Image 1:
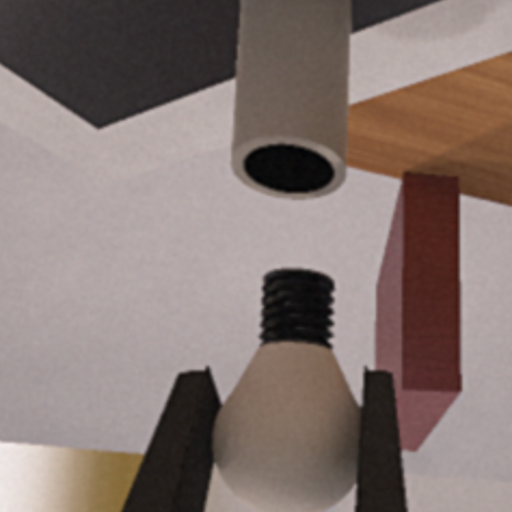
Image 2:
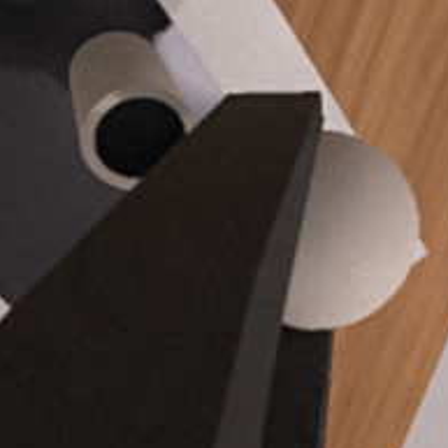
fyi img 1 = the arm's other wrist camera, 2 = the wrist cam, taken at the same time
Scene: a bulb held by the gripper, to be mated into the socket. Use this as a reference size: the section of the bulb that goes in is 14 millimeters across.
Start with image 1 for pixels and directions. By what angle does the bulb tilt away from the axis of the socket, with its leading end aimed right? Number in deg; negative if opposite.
0

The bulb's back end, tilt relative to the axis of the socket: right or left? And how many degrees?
0°

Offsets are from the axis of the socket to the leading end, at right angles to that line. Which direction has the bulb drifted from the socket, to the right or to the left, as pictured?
It has drifted to the right.

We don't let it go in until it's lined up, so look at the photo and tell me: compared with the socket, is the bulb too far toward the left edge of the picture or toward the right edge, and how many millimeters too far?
Toward the right edge, 2.6 mm

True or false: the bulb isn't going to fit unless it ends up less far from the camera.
True

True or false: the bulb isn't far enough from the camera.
False

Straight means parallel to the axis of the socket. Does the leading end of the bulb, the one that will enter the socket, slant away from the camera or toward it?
toward
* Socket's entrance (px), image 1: (289, 170)
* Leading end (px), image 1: (299, 279)
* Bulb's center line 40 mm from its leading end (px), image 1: (289, 492)
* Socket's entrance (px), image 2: (140, 138)
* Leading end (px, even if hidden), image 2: (250, 150)
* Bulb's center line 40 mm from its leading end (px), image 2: (348, 257)
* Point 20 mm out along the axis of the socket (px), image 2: (156, 183)
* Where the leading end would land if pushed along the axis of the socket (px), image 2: (234, 125)
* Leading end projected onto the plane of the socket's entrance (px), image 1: (301, 217)

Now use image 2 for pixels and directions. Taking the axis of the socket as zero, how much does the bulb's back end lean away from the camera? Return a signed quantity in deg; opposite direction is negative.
2
